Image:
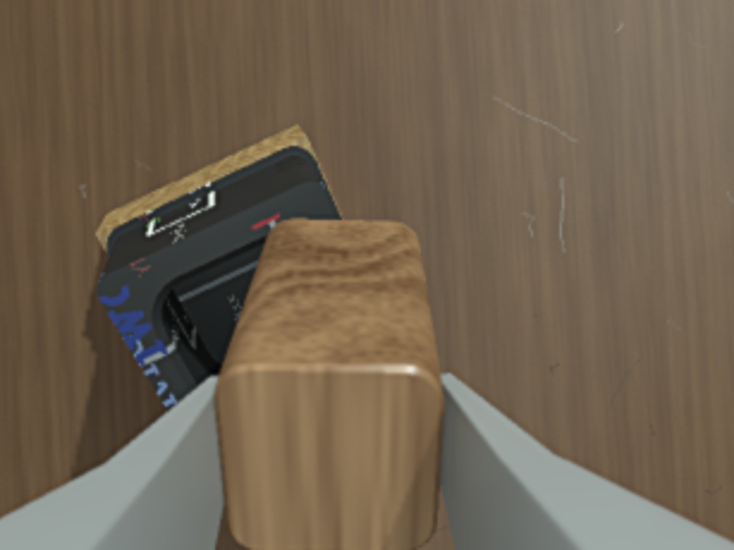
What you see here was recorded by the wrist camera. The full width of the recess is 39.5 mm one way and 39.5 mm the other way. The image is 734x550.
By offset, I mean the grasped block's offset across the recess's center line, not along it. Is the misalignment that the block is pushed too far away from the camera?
No

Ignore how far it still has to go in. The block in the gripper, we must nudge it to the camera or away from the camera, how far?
Away from the camera, 10.8 mm.

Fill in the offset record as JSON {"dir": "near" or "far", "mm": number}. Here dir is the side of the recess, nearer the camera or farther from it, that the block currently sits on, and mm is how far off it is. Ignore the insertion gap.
{"dir": "near", "mm": 10.8}

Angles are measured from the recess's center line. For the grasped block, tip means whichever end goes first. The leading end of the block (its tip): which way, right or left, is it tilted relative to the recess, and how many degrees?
Right, 10°

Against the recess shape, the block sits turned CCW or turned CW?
CW

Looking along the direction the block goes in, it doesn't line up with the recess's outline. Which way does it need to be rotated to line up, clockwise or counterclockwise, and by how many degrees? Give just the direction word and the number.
counterclockwise 24

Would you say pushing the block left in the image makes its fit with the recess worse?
No

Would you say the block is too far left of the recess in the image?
No

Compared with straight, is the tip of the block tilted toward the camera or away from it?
The tip is tilted 2° toward the camera.

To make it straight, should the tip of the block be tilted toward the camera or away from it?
The tip should be tilted 2° away from the camera.
